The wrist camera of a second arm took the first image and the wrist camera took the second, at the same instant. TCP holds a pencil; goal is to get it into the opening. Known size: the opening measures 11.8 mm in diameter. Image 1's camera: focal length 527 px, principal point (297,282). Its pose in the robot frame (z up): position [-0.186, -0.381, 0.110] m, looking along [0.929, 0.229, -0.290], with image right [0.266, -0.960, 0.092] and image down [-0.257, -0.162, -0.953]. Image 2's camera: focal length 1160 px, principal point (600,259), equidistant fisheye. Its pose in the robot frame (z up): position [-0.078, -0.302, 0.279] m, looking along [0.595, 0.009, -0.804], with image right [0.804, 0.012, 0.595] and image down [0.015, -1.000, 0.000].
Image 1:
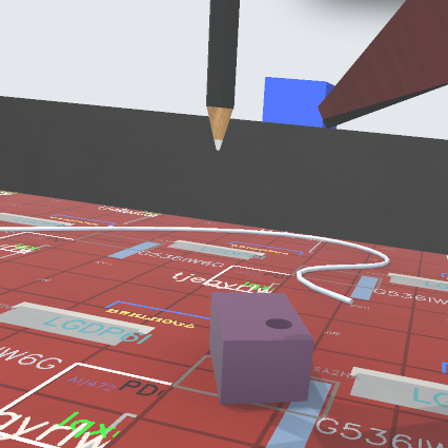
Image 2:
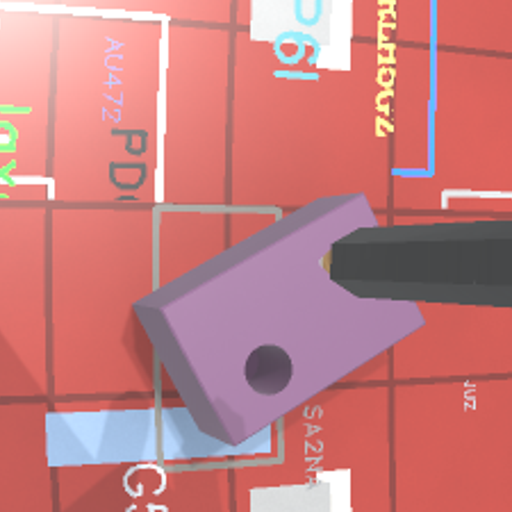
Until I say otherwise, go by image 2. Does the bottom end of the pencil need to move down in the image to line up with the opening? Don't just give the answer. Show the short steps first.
Leading end at (322,262), opening at (268,369)
Gap along the axis ≈ 69.1 mm
Pushed straight in, it lands at (204,261)
Its miss has a component of 98.1 px up in the image
Scale that way ≈ 4.44 px/mm
Offset = 98.1 / 4.44 = 22.1 mm
Final answer: Yes
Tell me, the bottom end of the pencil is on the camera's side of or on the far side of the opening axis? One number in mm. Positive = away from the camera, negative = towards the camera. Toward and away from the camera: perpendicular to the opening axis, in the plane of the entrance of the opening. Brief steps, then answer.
Image 2: leading end at (322,262), opening at (268,369)
Image 1: leading end at (217,150), opening at (278,323)
Let g be the gap along the axis, d the offset away from image 2's camera, and s the offset downward in image 2
s ≈ -22.1 mm
In image 2 it looks 4.5 mm out along the axis: 0.35 g + 0.93 d + 0.11 s = 4.5
In image 1 it looks 61.2 mm out along the axis: 0.93 g + 0.34 d - 0.15 s = 61.2
Solving: g = 69.0 mm, d = -18.5 mm
Final answer: -18.5
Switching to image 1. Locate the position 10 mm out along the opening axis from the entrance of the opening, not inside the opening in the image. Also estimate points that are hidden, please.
(280,301)
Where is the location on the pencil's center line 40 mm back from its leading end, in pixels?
(223,30)
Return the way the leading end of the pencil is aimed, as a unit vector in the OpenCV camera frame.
[-0.09, 0.95, 0.29]
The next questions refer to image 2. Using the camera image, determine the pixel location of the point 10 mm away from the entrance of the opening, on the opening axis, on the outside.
(284,373)
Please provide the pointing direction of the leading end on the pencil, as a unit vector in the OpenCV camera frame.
[-0.59, 0.00, 0.80]
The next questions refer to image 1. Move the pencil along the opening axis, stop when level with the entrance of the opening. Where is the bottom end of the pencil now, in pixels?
(209,325)
